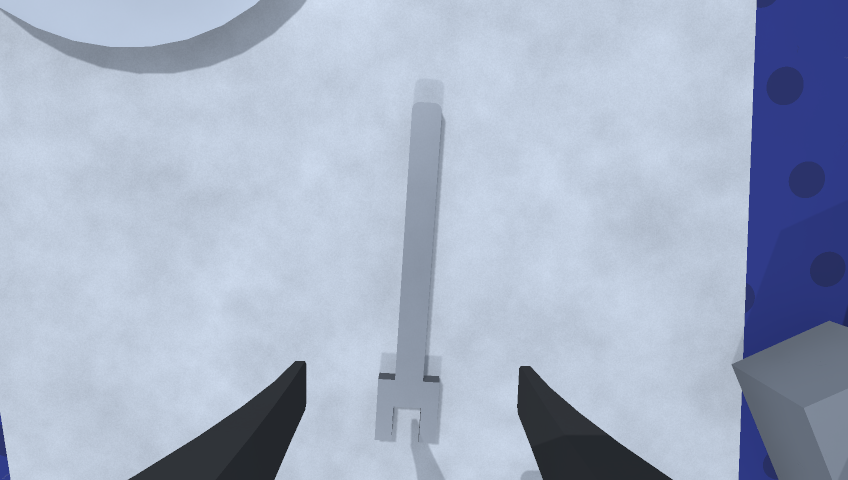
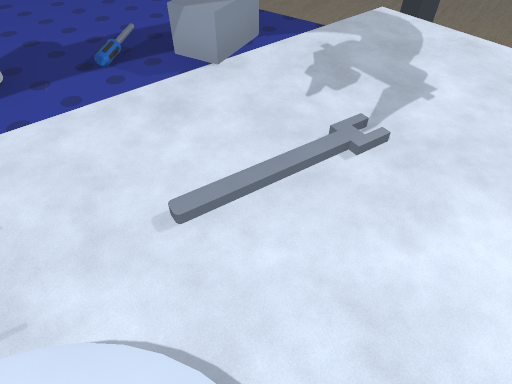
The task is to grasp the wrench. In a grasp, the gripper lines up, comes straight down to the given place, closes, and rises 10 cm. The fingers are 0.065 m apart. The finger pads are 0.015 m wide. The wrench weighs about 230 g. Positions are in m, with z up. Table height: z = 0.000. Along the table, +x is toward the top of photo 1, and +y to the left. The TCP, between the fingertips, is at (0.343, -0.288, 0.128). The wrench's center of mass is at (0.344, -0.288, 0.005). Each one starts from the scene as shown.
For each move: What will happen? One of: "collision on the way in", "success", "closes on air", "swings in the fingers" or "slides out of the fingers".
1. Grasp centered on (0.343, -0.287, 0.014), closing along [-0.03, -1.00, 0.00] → closes on air
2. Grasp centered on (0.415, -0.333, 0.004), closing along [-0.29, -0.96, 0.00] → collision on the way in
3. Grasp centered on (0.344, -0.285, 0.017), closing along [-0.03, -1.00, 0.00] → closes on air
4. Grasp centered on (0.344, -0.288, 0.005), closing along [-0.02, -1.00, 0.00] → success
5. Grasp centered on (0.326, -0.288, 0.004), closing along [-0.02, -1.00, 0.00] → success
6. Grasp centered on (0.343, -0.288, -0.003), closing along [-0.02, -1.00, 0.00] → collision on the way in
